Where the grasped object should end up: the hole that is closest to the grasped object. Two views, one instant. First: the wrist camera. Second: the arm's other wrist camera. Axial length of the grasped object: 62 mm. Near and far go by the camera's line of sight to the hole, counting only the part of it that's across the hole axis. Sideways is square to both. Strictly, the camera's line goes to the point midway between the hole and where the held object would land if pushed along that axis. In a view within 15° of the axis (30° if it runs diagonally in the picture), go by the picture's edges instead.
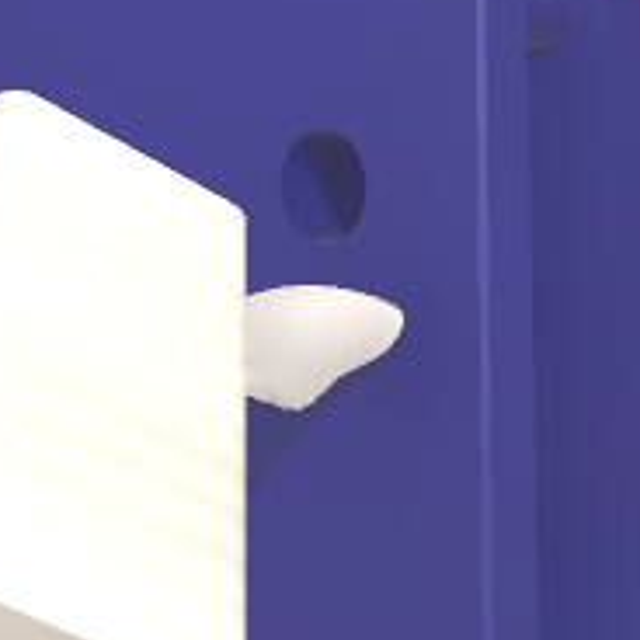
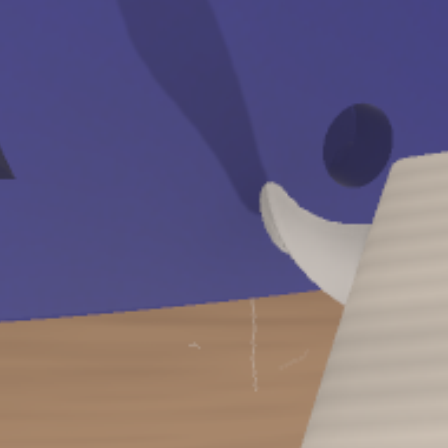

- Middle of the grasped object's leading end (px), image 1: [363, 335]

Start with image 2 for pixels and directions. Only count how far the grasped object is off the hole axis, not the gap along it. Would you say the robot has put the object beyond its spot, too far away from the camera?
No

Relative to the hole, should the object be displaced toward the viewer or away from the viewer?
Away from the viewer
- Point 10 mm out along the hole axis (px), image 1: [214, 190]
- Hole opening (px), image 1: [322, 185]
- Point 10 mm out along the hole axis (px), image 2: [438, 179]
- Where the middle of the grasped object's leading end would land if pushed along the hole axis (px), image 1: [383, 332]
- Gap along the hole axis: 2.0 mm

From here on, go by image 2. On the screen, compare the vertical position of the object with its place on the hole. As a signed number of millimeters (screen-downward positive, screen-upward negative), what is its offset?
+7.8 mm

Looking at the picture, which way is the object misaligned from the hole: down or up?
Down
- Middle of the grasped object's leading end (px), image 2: [280, 218]
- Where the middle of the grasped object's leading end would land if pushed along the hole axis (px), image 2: [266, 210]
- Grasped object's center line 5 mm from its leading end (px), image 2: [318, 239]
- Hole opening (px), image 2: [358, 145]
